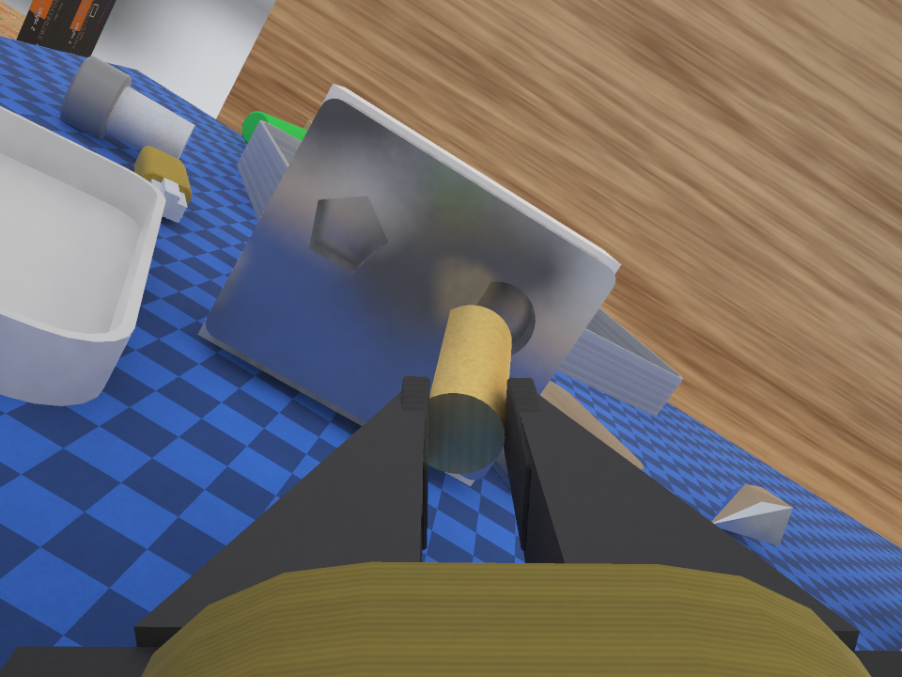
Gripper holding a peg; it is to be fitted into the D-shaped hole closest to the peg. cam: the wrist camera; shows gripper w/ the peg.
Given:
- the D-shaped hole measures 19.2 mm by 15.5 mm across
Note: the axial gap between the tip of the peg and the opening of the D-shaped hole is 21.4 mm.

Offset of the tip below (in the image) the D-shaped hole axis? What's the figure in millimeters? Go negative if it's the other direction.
-1.2

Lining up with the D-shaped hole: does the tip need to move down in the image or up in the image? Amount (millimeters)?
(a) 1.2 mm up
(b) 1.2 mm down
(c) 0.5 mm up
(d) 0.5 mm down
b

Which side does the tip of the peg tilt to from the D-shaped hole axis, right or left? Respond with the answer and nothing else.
right

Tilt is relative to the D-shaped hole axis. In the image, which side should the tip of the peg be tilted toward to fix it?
Left

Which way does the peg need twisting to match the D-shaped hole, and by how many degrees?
Clockwise, 30°

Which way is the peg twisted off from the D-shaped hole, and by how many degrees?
Counterclockwise, 30°

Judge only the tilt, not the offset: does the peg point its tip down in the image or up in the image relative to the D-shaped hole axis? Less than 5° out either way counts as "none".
up

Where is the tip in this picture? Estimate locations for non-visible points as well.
(472, 341)

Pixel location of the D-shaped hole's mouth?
(495, 320)

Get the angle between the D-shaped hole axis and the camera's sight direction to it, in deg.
15°

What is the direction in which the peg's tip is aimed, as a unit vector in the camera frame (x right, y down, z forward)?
[0.10, -0.46, 0.88]

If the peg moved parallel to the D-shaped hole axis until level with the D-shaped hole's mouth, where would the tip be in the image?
(469, 316)

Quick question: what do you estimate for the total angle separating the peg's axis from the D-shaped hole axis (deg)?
13°
